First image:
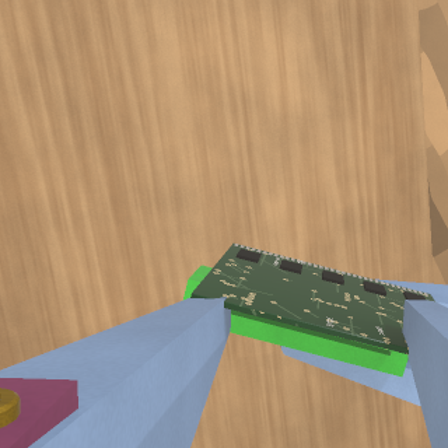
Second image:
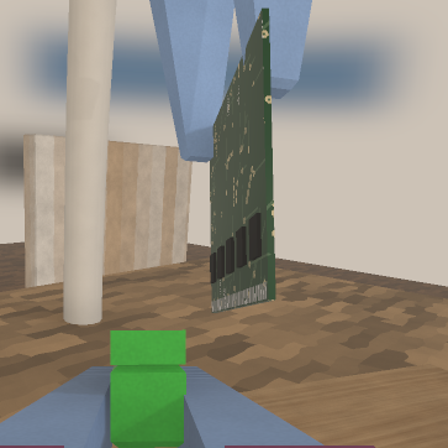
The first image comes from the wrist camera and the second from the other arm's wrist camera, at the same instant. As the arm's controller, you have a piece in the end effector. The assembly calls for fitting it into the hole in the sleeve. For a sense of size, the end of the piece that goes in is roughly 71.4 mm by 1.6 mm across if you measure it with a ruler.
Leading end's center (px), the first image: [332, 270]
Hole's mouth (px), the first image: [297, 328]
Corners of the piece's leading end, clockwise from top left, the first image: [237, 243], [426, 292], [425, 297], [236, 248]
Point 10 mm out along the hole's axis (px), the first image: [295, 338]
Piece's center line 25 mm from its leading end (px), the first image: [333, 289]
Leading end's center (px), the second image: [235, 308]
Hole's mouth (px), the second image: [143, 330]
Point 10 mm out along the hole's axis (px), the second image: [143, 296]
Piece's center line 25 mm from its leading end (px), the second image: [234, 219]
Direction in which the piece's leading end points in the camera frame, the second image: [0.01, 1.00, -0.07]
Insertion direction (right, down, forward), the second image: [0.01, 1.00, -0.07]
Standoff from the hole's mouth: 6.1 mm
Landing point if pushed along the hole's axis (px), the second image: [236, 330]
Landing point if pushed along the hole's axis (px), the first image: [332, 266]
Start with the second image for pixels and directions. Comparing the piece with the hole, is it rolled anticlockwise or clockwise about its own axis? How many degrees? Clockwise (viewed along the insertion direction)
0°
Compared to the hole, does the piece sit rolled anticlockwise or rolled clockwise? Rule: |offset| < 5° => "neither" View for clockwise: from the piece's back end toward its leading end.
neither
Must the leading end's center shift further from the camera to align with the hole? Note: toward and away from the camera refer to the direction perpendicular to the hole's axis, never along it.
Yes
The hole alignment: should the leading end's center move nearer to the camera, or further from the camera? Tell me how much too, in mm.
3.2 mm further
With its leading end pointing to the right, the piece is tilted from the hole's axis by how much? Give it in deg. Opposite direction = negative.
0
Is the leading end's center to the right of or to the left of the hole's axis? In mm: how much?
26.3 mm right
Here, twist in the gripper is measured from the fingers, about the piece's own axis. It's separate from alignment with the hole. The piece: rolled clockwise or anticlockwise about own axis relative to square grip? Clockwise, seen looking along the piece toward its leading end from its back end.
Clockwise
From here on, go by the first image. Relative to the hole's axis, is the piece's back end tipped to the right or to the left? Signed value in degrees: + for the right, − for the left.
0
